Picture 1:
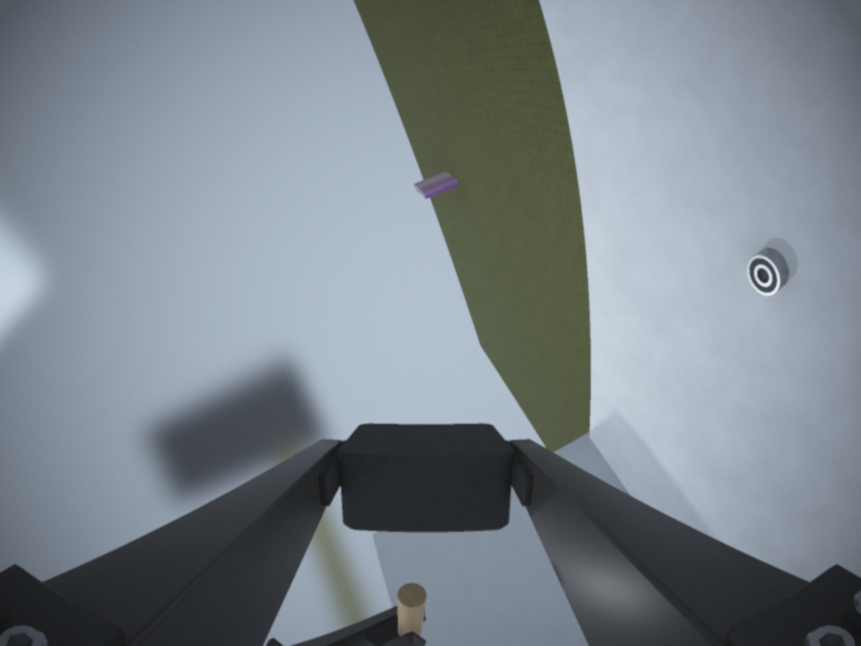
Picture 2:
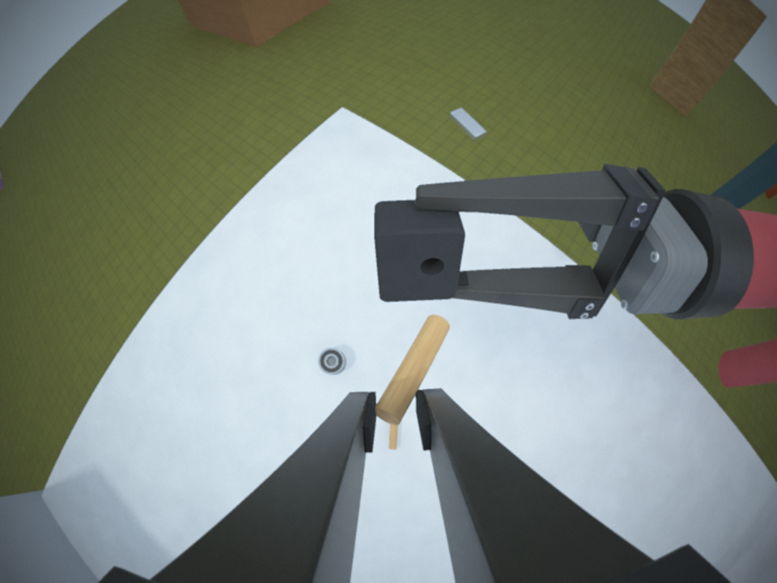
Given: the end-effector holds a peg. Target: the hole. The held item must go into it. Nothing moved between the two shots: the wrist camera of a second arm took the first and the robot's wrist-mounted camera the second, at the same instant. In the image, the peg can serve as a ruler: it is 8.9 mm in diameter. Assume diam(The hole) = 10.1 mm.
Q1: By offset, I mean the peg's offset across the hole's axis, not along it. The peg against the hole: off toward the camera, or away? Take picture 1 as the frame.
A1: away
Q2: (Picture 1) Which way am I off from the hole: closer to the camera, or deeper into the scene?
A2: Deeper into the scene.
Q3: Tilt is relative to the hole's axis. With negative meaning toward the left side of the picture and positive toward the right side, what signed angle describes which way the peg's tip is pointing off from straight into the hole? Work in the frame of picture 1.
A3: +2°
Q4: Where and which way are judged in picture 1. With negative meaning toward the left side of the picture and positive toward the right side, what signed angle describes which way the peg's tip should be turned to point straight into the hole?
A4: -2°
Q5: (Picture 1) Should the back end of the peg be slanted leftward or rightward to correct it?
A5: It should be slanted rightward.
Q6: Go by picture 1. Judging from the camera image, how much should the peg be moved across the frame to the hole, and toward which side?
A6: 2.1 mm toward the right
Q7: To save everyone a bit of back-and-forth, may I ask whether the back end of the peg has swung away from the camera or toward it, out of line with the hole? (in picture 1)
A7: Away
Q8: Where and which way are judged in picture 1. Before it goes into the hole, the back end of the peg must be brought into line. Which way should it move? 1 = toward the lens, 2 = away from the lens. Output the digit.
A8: 1
